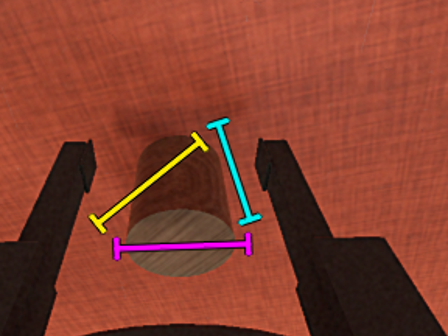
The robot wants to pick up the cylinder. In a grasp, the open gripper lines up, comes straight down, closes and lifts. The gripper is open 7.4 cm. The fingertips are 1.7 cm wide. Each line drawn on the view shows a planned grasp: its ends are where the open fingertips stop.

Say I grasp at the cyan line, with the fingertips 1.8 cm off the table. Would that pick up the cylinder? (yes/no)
no
